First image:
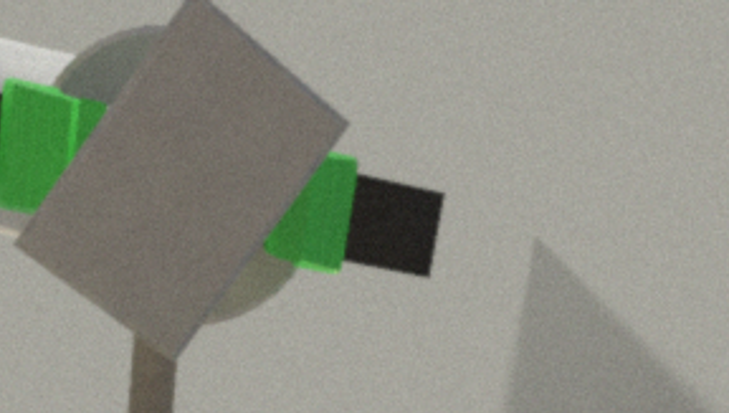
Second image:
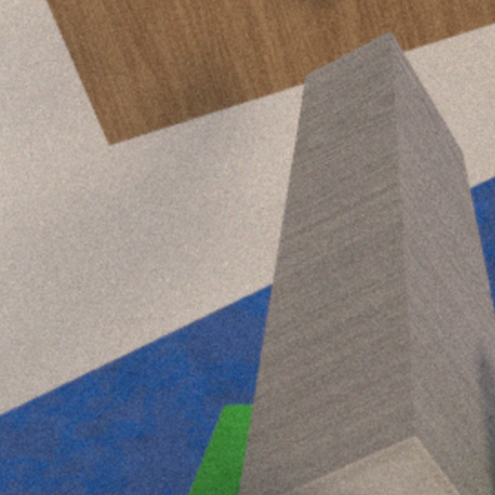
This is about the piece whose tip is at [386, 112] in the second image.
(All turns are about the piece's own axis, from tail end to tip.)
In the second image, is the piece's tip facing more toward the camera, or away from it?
away
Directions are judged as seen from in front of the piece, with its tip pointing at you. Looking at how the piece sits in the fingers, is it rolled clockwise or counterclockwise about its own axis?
clockwise
